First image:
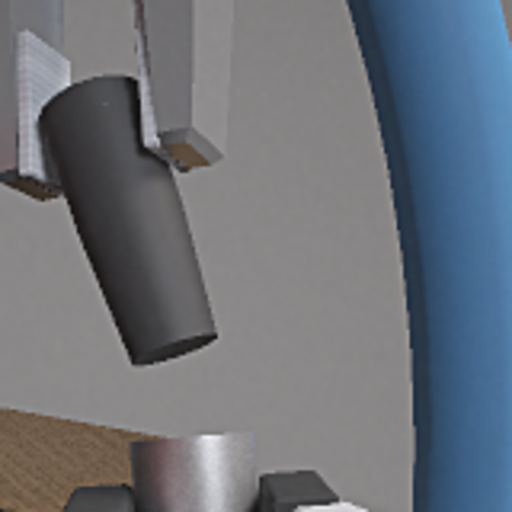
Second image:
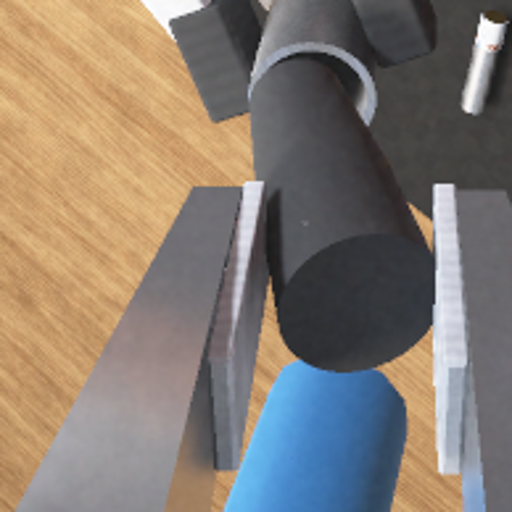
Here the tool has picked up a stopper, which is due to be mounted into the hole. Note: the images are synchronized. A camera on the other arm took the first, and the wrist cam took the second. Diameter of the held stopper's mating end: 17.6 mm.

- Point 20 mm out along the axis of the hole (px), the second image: (301, 171)
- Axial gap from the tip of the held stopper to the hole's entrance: 13.6 mm
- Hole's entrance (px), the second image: (312, 98)
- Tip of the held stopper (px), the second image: (296, 101)
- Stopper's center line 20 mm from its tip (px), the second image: (320, 176)
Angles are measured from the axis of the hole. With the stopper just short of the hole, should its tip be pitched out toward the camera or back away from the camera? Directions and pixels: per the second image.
Out toward the camera
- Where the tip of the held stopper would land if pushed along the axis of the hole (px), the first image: (181, 437)
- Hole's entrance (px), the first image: (192, 436)
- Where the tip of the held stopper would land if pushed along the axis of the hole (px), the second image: (304, 55)
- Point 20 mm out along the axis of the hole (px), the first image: (183, 316)
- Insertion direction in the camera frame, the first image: [0.07, 1.00, -0.03]
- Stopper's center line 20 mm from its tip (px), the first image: (135, 234)
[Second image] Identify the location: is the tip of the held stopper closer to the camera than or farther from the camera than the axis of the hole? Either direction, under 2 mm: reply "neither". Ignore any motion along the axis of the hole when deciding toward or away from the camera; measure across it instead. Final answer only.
Closer
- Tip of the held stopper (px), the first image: (174, 350)
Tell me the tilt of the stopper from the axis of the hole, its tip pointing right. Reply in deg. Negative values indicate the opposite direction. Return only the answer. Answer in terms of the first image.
14
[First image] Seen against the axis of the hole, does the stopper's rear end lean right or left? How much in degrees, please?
14 degrees left
